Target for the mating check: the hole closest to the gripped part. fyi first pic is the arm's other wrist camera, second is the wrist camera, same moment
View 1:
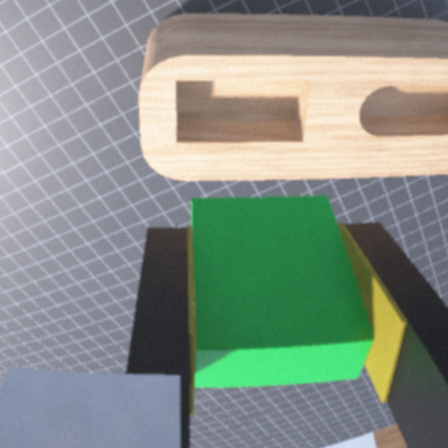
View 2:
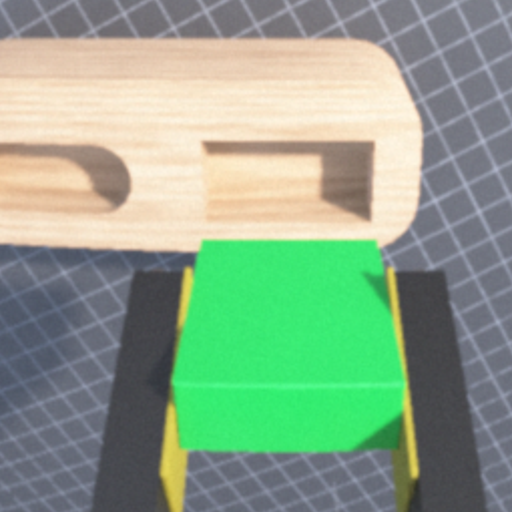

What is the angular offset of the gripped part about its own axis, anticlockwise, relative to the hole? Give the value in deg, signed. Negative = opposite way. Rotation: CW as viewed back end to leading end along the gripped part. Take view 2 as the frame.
0
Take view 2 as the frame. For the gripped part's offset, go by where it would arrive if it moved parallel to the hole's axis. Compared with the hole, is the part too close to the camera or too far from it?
Too close
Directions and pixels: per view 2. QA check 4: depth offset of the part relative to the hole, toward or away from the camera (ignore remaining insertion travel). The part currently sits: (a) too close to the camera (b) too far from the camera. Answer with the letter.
a
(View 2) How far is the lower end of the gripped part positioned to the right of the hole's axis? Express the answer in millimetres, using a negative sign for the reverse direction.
0.2
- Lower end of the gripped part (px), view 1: (258, 217)
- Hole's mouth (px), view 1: (242, 112)
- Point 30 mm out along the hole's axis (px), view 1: (256, 183)
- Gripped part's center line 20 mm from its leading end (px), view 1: (270, 292)
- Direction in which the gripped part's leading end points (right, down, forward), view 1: [0.02, -0.47, 0.88]
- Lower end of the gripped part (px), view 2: (289, 268)
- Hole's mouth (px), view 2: (288, 183)
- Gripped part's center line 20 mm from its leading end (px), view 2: (289, 344)
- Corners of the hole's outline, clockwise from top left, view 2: (200, 140), (375, 140), (372, 223), (204, 223)
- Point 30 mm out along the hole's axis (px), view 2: (287, 258)
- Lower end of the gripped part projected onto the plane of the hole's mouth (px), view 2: (289, 170)
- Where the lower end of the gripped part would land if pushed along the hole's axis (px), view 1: (240, 121)
